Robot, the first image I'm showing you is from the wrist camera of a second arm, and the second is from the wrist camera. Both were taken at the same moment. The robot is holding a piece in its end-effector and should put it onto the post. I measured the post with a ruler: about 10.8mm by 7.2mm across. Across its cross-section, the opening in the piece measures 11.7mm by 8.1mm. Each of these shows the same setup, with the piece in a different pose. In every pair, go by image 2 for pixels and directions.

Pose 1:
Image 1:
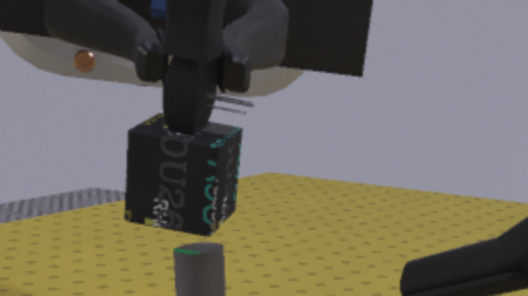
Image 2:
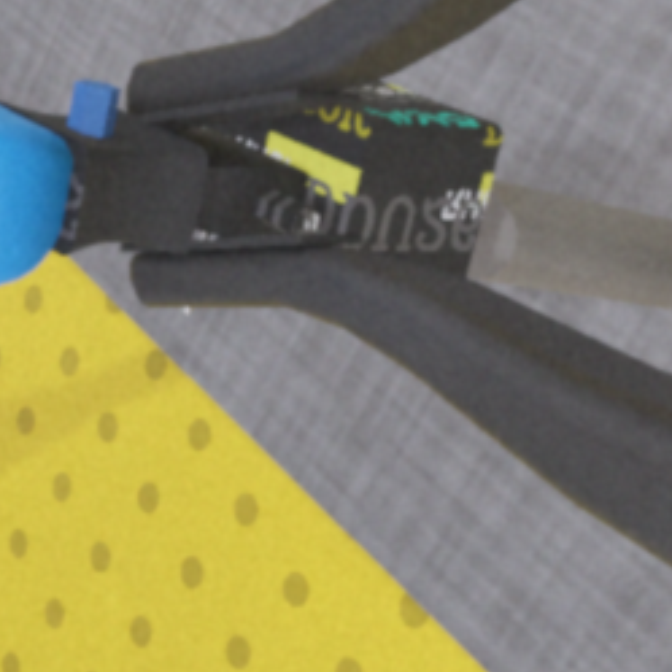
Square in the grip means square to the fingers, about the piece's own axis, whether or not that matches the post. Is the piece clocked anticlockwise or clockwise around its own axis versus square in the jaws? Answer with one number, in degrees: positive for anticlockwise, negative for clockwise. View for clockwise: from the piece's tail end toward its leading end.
-21
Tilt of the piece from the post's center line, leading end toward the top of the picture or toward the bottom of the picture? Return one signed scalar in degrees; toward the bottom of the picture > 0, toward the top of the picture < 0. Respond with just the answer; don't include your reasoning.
-7
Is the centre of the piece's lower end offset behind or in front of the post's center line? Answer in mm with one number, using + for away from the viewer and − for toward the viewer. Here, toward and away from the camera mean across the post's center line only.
3.2
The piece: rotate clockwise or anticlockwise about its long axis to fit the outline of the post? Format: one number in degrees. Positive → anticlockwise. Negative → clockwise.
-23
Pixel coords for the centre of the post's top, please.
(470, 225)
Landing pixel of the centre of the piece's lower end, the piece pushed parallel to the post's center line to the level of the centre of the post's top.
(448, 193)
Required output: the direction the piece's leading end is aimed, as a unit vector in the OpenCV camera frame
[0.81, -0.03, 0.59]

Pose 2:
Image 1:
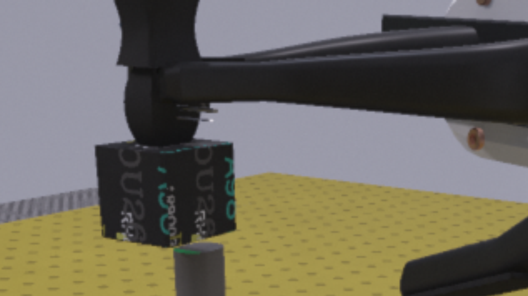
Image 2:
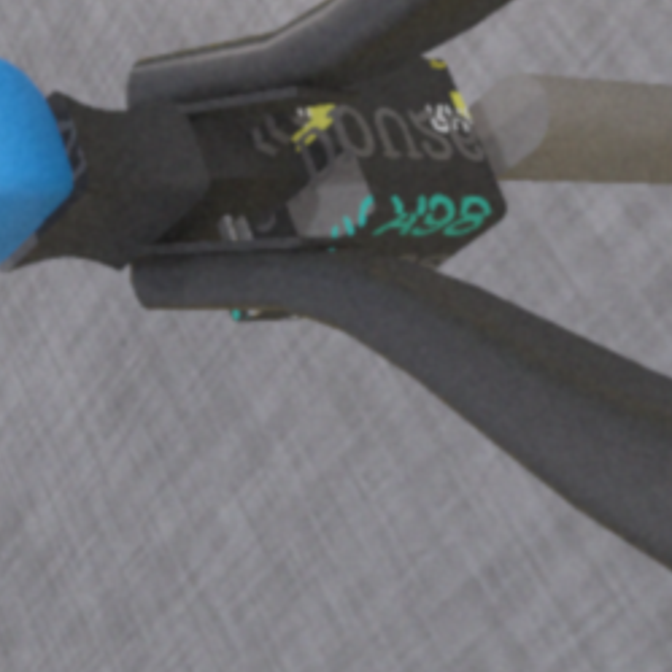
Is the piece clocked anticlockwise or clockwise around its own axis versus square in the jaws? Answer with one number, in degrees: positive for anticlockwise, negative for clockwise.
27
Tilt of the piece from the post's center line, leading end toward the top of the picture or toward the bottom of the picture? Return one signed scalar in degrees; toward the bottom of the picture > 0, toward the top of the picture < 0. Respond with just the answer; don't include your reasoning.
0
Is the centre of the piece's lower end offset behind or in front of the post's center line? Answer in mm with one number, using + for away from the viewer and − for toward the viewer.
7.0
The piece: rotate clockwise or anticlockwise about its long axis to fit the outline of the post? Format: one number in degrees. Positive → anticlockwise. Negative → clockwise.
1
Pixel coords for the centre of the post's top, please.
(501, 127)
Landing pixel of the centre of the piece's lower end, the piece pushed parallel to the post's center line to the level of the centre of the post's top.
(436, 191)
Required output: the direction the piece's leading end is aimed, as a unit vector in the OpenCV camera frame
[0.81, -0.03, 0.59]
